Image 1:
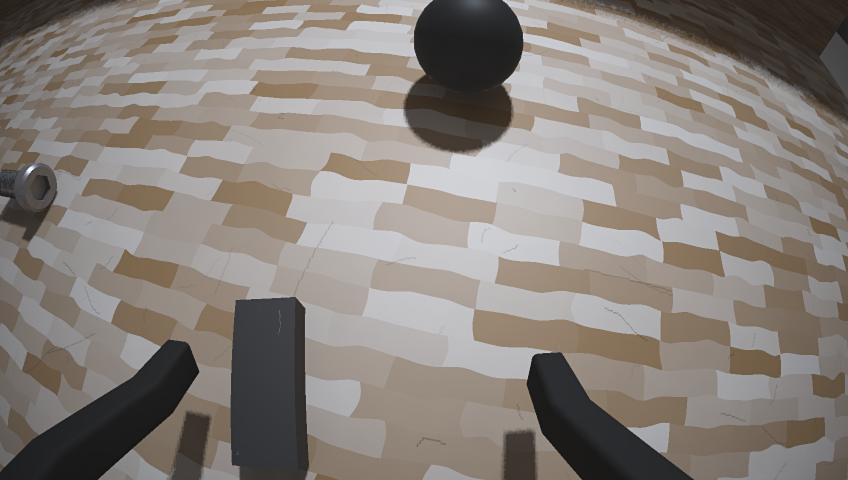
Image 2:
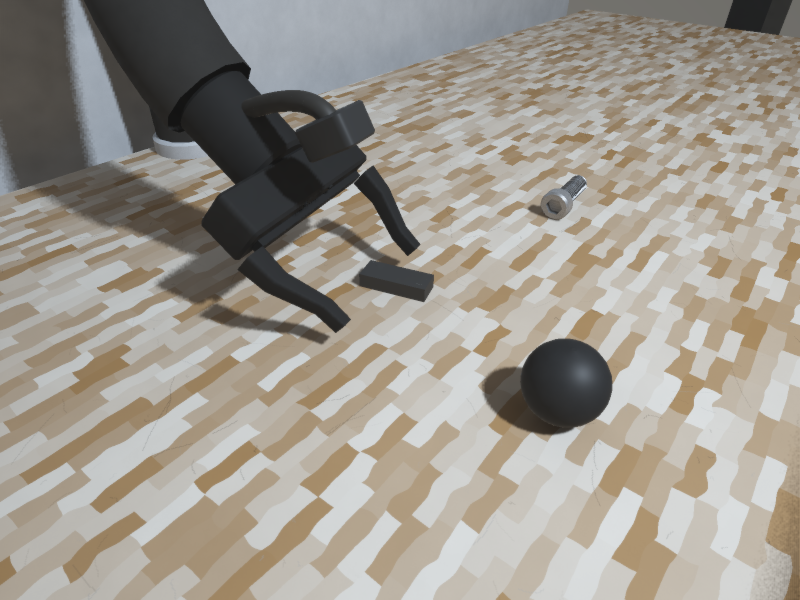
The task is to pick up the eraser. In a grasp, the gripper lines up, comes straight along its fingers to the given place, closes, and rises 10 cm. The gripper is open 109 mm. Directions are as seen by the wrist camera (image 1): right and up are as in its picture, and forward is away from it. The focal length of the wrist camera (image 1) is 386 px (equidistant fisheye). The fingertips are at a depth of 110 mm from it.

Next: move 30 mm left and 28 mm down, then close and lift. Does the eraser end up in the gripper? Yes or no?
Yes

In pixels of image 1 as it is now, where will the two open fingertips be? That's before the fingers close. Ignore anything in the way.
(144, 417) and (430, 453)

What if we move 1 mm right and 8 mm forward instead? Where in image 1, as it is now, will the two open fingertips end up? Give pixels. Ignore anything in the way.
(208, 352) and (524, 362)

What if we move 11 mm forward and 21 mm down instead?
(217, 404) and (516, 417)

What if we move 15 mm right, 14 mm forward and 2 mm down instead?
(251, 358) and (560, 361)
